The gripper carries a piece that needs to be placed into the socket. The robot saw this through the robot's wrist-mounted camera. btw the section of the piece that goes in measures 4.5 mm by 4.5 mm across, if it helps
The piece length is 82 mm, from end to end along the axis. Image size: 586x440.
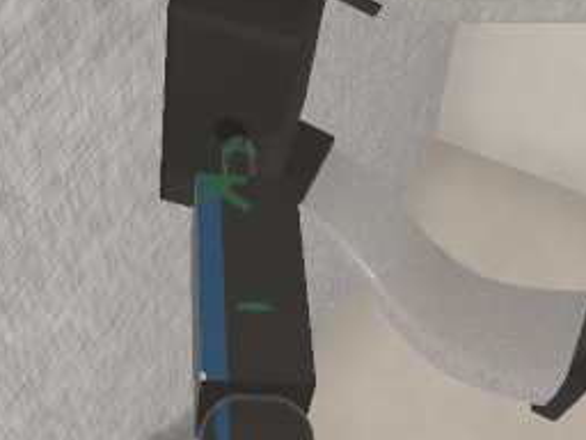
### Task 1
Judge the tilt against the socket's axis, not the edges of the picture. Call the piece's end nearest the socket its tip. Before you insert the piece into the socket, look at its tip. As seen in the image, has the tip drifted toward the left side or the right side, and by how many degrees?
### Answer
The left side, 15 degrees
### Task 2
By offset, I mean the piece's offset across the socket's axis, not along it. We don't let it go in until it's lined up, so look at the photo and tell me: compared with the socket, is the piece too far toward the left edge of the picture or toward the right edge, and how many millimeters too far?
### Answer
Toward the right edge, 2 mm
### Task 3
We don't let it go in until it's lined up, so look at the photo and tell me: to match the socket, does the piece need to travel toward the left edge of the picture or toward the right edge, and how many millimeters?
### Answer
Toward the left edge, 2 mm
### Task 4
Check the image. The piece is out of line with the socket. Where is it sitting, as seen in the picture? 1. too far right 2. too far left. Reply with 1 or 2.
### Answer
1
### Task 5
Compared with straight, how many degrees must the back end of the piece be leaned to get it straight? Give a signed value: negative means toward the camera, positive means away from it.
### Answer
+8°
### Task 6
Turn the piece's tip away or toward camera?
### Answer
toward
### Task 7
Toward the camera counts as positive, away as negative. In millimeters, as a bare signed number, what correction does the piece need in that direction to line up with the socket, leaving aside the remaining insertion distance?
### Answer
-3
